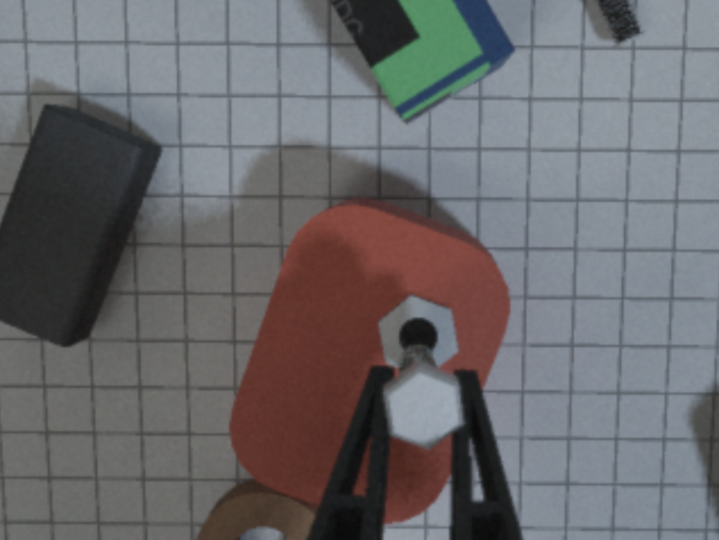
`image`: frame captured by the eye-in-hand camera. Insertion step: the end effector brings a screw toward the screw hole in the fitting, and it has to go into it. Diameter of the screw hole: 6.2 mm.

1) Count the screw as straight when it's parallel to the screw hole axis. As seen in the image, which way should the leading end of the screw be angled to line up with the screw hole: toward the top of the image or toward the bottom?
top

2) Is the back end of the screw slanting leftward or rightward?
It slants rightward.

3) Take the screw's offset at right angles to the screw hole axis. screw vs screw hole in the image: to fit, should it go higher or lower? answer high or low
high

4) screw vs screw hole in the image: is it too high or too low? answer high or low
low
